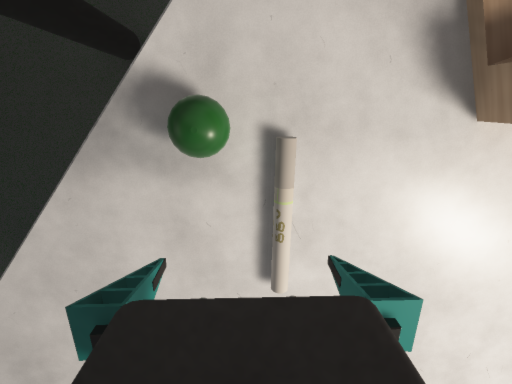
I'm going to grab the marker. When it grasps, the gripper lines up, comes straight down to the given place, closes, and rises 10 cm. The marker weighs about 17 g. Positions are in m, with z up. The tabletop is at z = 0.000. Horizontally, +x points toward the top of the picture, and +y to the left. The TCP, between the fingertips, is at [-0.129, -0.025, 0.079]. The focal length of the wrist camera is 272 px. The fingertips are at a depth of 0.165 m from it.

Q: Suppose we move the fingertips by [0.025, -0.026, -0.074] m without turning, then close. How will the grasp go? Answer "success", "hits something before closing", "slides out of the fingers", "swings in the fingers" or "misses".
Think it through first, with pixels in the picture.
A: Open fingertips: [219, 186] and [336, 185]
Their height above the table: 0.005 m
Way in: clear.
The fingers overlap it by 0.011 m from their tips.
Width at the pads: 0.015 m
Once gripped, the pads press on it head-on.
Weight: about 17 g
Center of mass: [282, 219], 0.029 m horizontally from the middle of where it's gripped
The pads can hold that.
Answer: success
